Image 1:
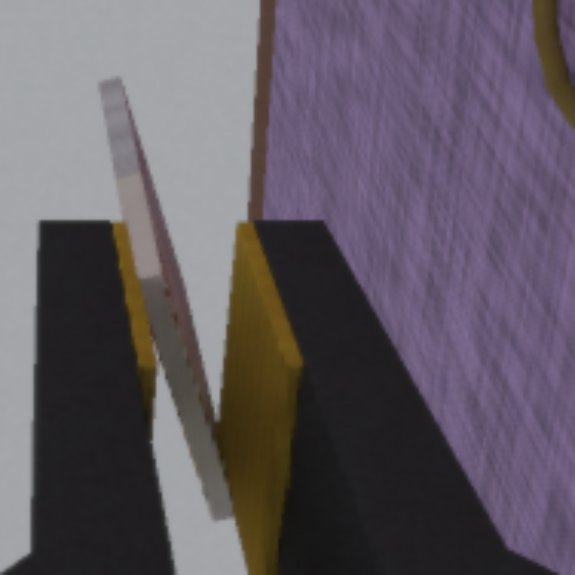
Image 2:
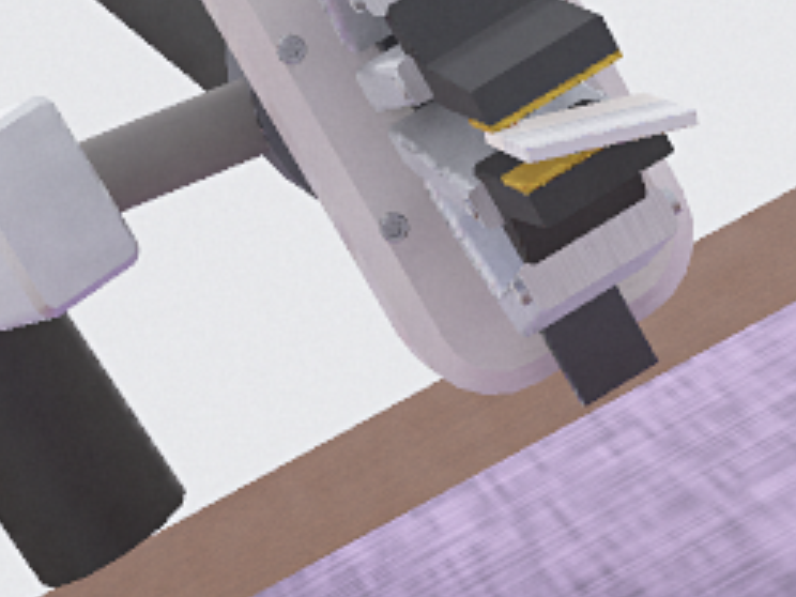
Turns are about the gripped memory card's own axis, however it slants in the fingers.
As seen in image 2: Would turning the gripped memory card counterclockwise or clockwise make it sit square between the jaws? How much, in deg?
counterclockwise, 18 degrees
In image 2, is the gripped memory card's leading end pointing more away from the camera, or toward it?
toward
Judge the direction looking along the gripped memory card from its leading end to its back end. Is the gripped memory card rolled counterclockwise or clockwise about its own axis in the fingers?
clockwise
